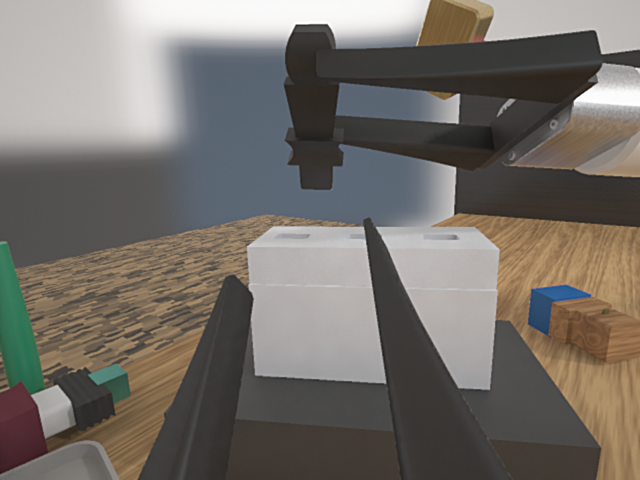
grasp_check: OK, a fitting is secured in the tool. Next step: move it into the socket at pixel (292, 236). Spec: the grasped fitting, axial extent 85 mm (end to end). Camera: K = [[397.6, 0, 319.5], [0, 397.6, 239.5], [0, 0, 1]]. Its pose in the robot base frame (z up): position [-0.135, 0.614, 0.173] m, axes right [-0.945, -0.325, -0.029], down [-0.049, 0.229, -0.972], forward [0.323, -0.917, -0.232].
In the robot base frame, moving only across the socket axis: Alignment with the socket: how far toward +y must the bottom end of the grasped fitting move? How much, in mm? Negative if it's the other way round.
4.4

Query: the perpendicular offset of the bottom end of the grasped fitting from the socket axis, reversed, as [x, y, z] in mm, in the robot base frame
[15.3, 4.4, 0.0]

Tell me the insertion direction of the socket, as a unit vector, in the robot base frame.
[0.00, 0.00, -1.00]

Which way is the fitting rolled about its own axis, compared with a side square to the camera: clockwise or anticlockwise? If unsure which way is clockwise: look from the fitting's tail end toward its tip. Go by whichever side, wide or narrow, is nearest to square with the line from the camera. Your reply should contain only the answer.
clockwise

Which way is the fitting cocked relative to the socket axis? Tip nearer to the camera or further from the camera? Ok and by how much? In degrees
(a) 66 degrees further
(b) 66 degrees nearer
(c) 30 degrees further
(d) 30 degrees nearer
c

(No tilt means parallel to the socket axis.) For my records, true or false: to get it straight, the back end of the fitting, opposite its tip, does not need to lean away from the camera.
False

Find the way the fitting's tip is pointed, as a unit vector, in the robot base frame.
[0.16, -0.48, -0.86]

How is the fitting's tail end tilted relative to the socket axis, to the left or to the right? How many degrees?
left, 2 degrees

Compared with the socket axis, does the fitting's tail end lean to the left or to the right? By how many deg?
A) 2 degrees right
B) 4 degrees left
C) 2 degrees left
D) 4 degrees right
C

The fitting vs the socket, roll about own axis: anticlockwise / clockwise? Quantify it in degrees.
anticlockwise, 2 degrees

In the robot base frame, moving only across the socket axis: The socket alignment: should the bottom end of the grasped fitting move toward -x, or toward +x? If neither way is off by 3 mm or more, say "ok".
+x

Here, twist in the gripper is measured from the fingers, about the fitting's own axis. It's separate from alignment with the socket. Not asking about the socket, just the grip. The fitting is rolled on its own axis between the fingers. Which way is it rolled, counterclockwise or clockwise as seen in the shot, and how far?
Clockwise, 25°

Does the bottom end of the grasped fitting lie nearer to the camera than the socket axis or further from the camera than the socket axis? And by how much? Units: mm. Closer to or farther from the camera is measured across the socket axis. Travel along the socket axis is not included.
Can't tell exactly from this view: somewhere between 10.0 mm nearer and 2.0 mm further. A closer look or another angle would help.

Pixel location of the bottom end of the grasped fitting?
(317, 184)

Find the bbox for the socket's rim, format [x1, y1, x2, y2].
[272, 233, 311, 238]

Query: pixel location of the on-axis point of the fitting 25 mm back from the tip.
(315, 146)

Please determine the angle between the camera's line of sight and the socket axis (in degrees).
77 degrees

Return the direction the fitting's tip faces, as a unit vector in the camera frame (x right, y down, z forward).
[0.03, 0.72, 0.69]

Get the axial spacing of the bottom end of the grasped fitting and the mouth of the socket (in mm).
31.0 mm

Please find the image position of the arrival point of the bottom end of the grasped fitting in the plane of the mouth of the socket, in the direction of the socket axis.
(318, 235)

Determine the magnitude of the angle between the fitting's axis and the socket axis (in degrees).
30 degrees
